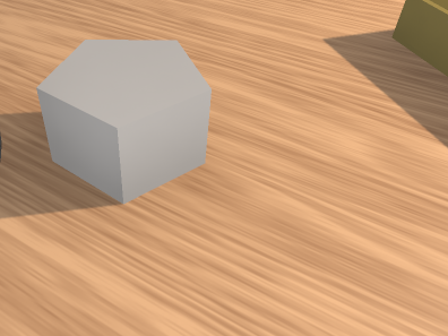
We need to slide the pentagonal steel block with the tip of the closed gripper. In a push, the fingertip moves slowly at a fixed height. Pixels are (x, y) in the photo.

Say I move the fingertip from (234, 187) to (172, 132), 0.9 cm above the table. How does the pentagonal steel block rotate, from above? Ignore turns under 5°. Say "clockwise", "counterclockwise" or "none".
counterclockwise
